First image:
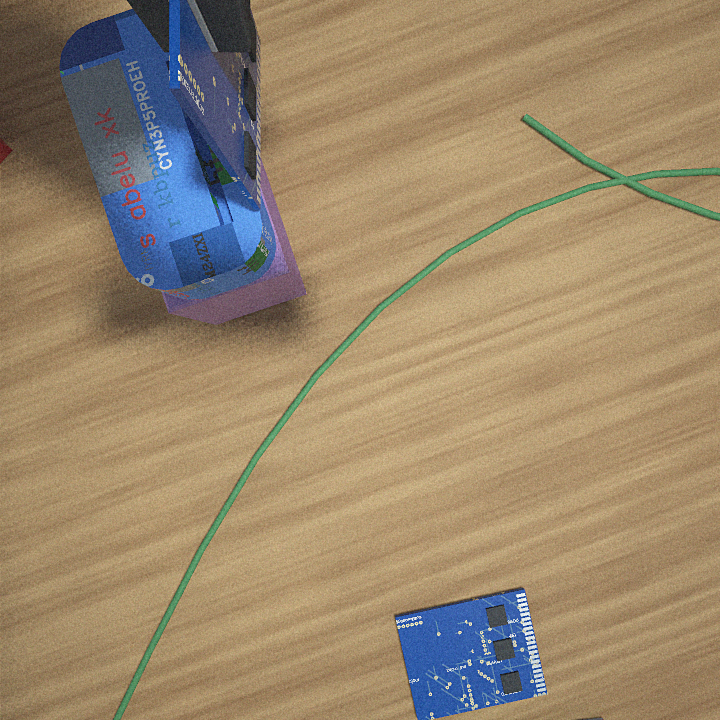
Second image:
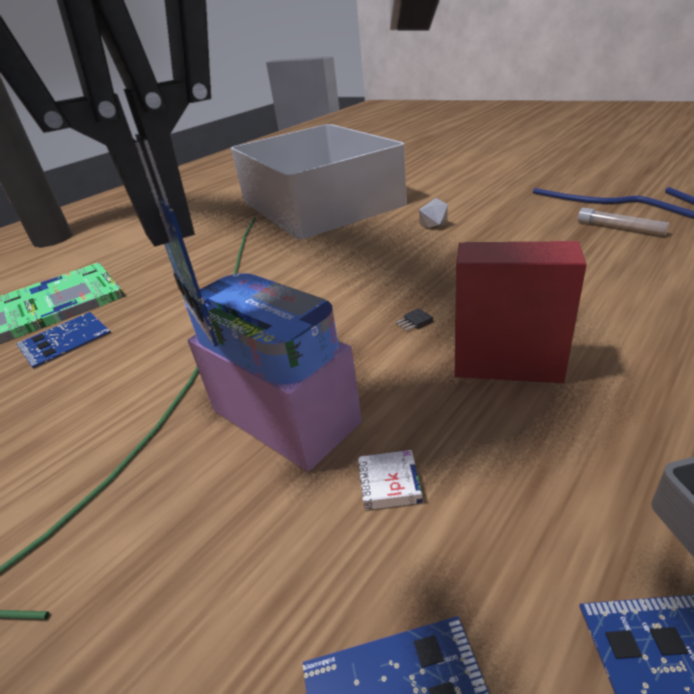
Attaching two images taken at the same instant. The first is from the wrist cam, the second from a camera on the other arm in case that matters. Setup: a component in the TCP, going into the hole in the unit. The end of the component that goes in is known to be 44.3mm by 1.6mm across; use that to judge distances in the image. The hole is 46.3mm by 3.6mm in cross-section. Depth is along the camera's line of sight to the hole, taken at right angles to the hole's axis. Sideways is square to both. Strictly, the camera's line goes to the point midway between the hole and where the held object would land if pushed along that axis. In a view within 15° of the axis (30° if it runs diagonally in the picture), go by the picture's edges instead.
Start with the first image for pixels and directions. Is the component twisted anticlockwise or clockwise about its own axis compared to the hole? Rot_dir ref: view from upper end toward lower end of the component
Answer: clockwise
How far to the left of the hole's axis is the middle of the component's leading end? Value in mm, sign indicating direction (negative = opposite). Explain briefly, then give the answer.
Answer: Lower end at (257, 124), hole at (199, 141)
Gap along the axis ≈ 3.0 mm
Pushed straight in, it lands at (259, 130)
Its miss has a component of 57.8 px to the right
Scale that way ≈ 3.75 px/mm
Offset = 57.8 / 3.75 = 15.4 mm
Final answer: -15.4
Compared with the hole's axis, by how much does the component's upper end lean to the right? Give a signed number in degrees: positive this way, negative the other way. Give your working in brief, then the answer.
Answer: Lower end at (257, 124)
20 mm back along its center line: (237, 78)
If it were straight, that would be at (237, 78)
The difference has a component of 0.0 px to the left
At about 4.6 px/mm, that's 0.0 / 4.6 = 0.0 mm
Its upper end leans asin(0.0 / 20) = 0° that way
Final answer: 0
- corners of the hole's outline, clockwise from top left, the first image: (165, 61), (178, 57), (233, 221), (220, 226)
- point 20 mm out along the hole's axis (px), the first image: (169, 100)
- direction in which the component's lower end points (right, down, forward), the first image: [0.00, 0.00, 1.00]
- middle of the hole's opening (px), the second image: (235, 313)
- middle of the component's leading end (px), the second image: (200, 323)
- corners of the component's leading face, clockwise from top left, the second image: (185, 304), (188, 302), (218, 345), (214, 347)
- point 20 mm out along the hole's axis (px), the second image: (223, 272)
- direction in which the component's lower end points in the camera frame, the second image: [0.12, 0.81, 0.58]
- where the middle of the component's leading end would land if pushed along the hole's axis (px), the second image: (202, 329)
